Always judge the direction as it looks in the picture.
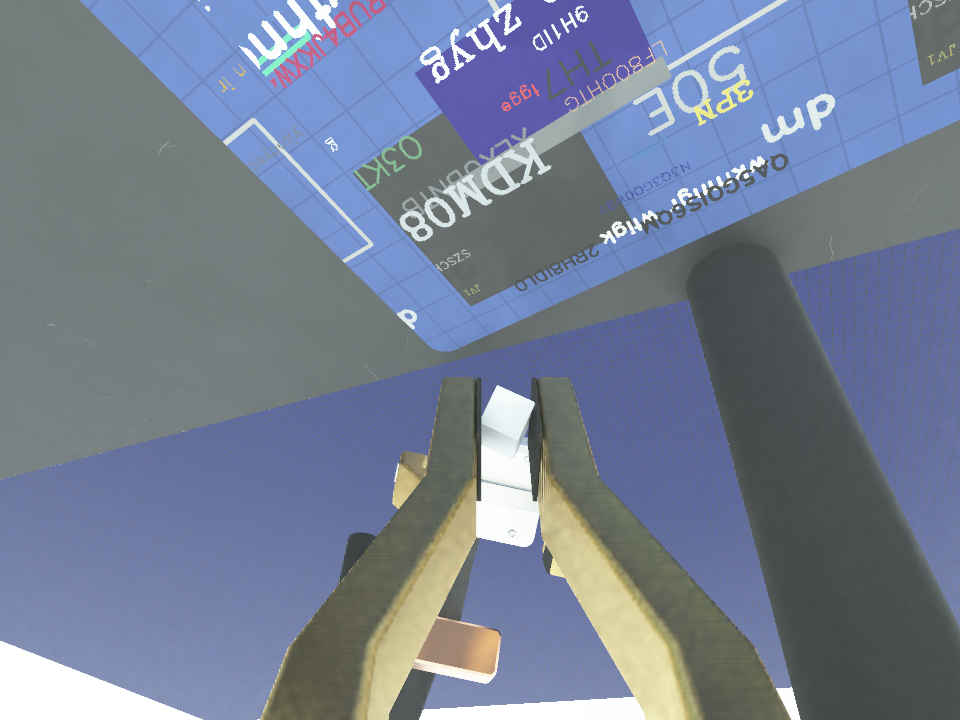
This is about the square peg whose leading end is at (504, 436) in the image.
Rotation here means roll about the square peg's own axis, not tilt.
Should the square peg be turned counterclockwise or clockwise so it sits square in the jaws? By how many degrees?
Counterclockwise, 25 degrees

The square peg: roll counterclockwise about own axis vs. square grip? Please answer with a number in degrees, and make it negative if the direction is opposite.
-25
